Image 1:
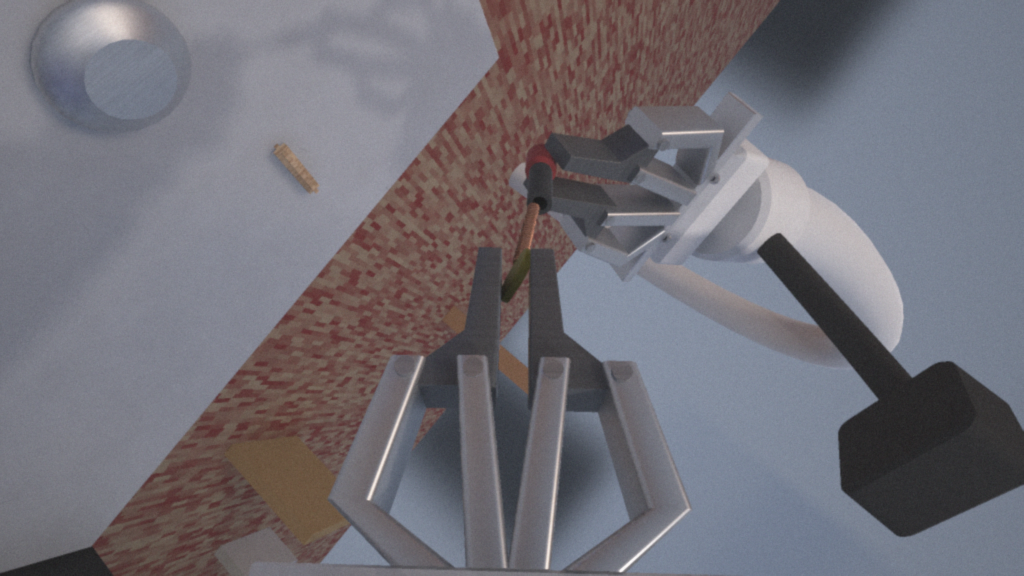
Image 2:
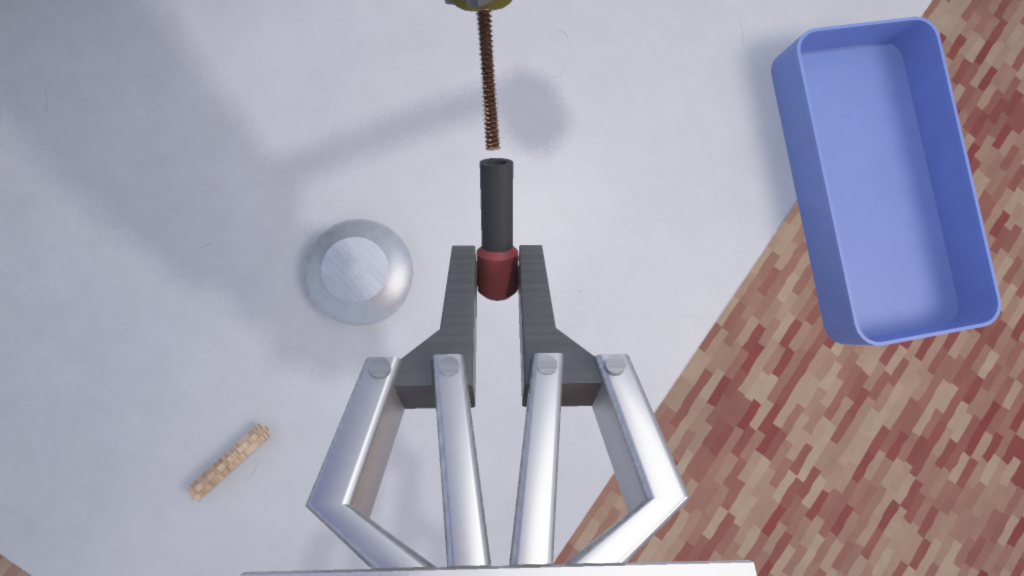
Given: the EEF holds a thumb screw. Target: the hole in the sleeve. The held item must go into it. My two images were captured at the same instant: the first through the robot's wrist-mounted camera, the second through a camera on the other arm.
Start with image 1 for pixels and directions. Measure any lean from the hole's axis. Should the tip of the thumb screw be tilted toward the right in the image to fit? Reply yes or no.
no

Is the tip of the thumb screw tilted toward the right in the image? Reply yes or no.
yes

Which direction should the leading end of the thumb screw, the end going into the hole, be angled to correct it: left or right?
left

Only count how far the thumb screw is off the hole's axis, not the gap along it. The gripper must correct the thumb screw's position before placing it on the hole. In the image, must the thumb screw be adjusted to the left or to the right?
To the right
